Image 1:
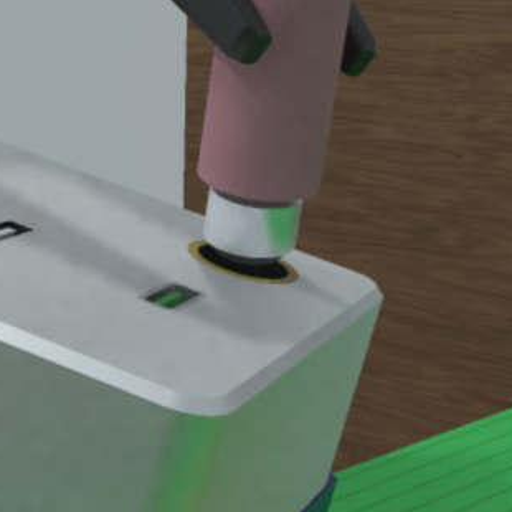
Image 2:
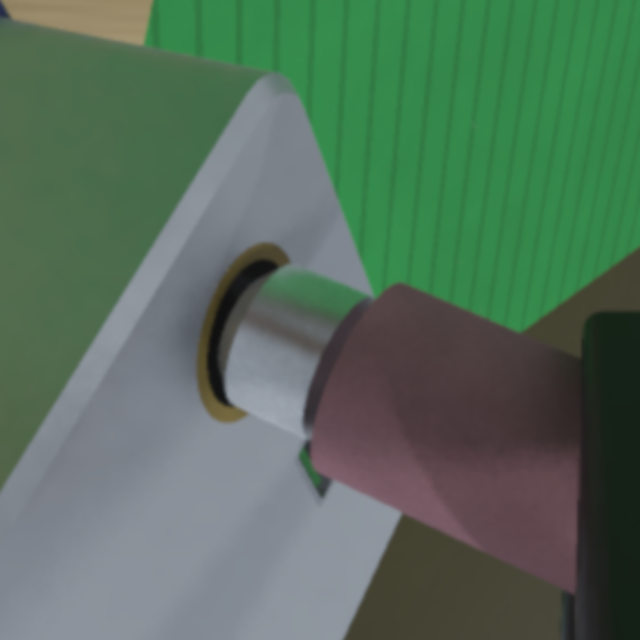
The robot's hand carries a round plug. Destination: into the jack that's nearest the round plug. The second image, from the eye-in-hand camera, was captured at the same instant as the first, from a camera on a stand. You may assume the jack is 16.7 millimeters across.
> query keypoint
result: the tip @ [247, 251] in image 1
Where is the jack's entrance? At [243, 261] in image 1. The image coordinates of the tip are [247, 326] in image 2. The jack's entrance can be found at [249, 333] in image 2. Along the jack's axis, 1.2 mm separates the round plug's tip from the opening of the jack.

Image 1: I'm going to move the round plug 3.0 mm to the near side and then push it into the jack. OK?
Not yet. Swing the round plug's tail end 7° right and 8° to the far side, pivoting on its tip. Then make that move, and slide it straight in.
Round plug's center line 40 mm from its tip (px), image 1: [281, 35]
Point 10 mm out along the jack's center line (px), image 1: [258, 208]
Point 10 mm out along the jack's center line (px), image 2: [329, 356]
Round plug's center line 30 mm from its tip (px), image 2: [502, 441]
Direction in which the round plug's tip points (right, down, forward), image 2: [-0.89, -0.39, 0.25]
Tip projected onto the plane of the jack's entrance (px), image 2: [238, 323]
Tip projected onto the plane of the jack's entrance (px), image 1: [245, 257]
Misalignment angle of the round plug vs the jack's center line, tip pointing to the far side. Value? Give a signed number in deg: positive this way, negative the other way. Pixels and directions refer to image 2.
-6
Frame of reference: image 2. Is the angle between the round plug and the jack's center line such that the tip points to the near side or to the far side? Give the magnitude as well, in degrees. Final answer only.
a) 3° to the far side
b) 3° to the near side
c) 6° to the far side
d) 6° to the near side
d
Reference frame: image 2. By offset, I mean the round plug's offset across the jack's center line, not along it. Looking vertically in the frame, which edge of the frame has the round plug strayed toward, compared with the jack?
The top edge
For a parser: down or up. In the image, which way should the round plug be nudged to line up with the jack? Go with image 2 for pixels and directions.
down
